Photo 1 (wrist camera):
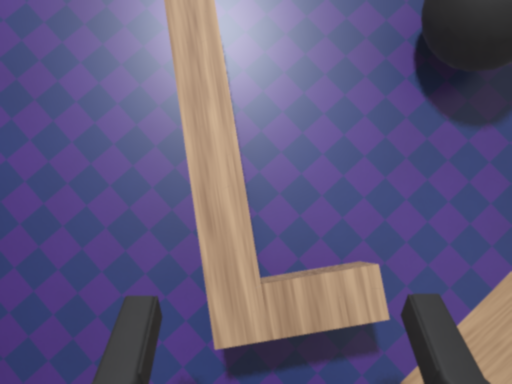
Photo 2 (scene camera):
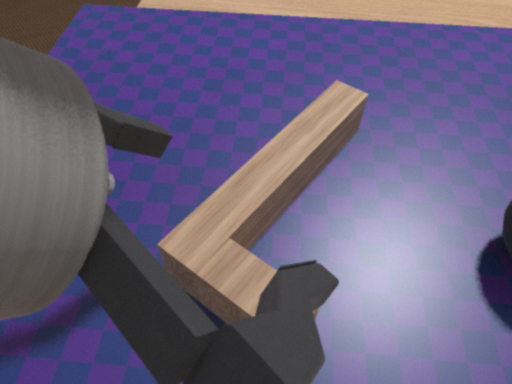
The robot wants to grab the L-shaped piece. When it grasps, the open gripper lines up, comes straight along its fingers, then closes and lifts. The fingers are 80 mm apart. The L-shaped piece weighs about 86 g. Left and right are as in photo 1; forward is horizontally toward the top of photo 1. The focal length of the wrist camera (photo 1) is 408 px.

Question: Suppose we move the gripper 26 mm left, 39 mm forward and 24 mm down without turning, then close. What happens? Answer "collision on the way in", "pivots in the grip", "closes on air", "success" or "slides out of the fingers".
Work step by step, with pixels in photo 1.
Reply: Open fingertips: [111, 196] and [312, 195]
Their height above the table: 42 mm
Way in: clear.
Between the pads: nothing. They close 10 mm to the side of it.
Answer: closes on air

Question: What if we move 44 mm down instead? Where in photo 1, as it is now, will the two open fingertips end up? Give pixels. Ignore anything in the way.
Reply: [182, 291] and [366, 289]

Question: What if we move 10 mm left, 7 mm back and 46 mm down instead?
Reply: [160, 307] and [343, 305]

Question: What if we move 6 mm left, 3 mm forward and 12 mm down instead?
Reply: [151, 293] and [373, 292]
